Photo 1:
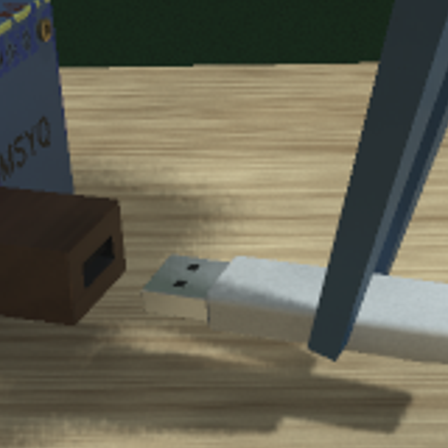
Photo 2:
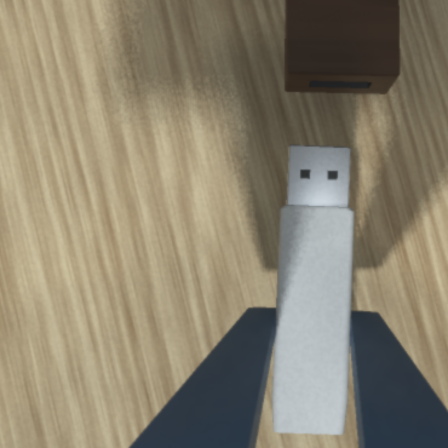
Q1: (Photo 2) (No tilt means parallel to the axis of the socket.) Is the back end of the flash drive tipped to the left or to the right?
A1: left
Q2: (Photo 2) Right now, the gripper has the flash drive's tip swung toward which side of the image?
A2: Right
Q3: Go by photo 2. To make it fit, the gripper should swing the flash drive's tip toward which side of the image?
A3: Left
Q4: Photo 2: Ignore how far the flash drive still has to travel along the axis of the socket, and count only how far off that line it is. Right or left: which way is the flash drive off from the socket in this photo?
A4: It's off to the left.
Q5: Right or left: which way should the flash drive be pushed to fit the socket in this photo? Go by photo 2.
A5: It should be pushed to the right.
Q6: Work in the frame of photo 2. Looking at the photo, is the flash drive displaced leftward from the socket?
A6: Yes
